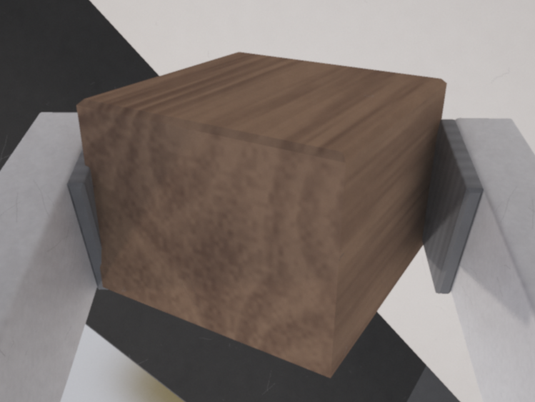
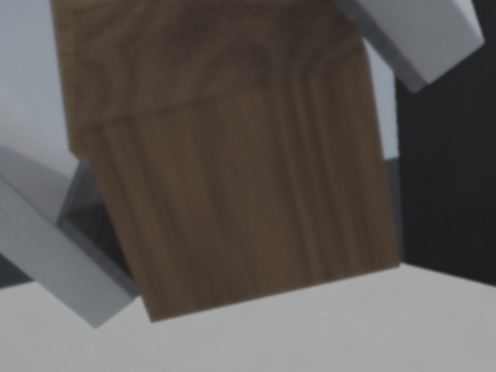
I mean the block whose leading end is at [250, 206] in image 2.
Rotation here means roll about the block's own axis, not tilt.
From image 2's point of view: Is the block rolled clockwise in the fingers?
Yes
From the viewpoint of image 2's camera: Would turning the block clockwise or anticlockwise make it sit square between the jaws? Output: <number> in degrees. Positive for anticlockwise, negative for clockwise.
+30
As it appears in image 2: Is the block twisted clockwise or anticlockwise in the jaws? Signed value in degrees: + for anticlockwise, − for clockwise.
-30
